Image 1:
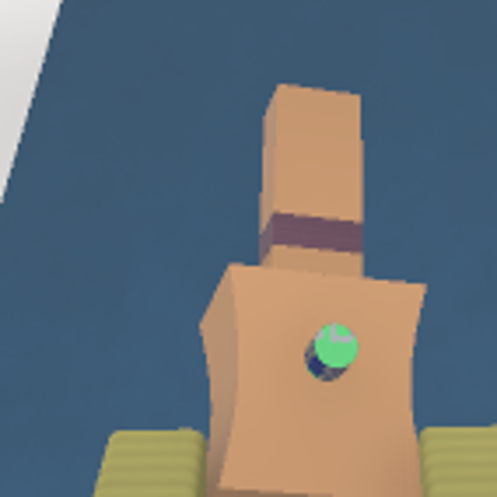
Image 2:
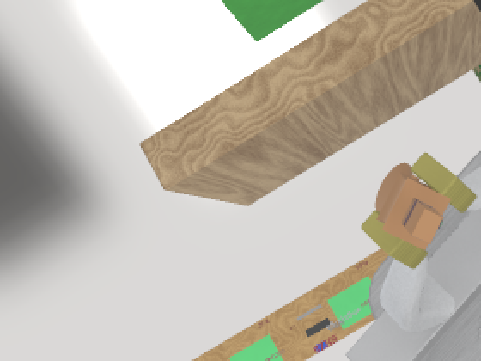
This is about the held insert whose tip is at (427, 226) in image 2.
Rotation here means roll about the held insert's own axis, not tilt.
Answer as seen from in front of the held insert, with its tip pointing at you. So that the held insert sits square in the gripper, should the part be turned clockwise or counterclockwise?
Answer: clockwise
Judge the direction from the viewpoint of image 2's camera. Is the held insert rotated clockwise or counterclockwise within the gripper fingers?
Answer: counterclockwise
